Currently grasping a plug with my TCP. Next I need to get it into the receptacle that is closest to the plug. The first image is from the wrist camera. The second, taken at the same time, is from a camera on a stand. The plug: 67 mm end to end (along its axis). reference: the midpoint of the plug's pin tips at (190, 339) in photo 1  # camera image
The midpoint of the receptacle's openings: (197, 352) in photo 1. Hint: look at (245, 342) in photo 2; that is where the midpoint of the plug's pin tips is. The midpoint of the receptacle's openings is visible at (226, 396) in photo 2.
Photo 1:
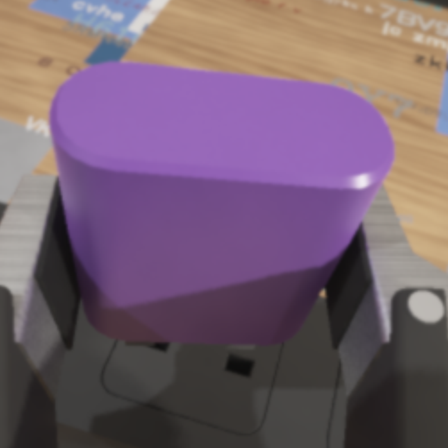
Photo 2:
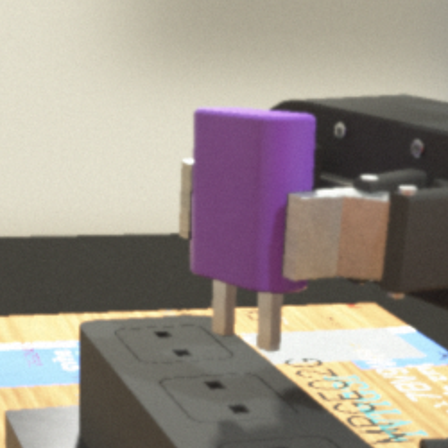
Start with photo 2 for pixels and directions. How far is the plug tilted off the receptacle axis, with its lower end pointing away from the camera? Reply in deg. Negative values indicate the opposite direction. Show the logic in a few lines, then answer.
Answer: If it were straight, the plug would be seen about 73° from end-on
It's seen about 76° from end-on
Its rear end leans 76 - 73 = 3° away from the camera, so its lower end points toward the camera
Answer: -3
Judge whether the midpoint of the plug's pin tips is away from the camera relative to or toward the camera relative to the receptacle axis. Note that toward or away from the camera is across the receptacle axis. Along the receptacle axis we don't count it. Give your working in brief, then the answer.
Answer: Photo 2: lower end at (245, 342), receptacle at (226, 396)
Photo 1: lower end at (190, 339), receptacle at (197, 352)
Let g be the gap along the axis, d the offset away from photo 2's camera, and s the offset to the right in photo 2
s ≈ 4.9 mm
In photo 2 it looks 16.5 mm out along the axis: 0.94 g + 0.33 d = 16.5
In photo 1 it looks -1.8 mm across the axis (right is positive): 0.83 d - 0.55 s = -1.8
Solving: g = 17.2 mm, d = 1.1 mm
Answer: away
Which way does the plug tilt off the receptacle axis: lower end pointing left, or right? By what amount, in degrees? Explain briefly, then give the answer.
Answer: Lower end at (245, 342)
50 mm back along its center line: (251, 171)
If it were straight, that would be at (253, 172)
The difference has a component of 2.9 px left
At about 3.52 px/mm, that's 2.9 / 3.52 = 0.8 mm
Its rear end leans asin(0.8 / 50) = 1° that way, so its lower end points right
Answer: right, 1°
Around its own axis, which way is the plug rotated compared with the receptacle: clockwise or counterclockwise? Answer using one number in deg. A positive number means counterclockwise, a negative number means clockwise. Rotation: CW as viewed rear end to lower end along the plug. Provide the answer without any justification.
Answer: 17
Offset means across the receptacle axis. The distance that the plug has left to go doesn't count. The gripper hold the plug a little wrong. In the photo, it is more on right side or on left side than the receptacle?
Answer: Right side
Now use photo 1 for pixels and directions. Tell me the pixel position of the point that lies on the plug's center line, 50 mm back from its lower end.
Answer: (215, 200)
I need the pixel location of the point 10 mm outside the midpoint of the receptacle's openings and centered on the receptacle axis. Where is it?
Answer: (199, 335)
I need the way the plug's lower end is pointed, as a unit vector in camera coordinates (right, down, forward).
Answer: [-0.16, 0.57, 0.81]
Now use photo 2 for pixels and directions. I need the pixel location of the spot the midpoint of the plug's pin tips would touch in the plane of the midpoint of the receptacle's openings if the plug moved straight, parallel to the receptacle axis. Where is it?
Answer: (242, 396)
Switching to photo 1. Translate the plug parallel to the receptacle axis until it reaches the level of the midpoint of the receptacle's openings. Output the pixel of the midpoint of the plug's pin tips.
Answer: (188, 369)
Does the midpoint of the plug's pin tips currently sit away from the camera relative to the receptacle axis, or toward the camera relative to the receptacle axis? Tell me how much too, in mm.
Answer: toward, 4.6 mm
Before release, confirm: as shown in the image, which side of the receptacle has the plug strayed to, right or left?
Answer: Left
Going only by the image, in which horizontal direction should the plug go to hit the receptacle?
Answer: Rightward
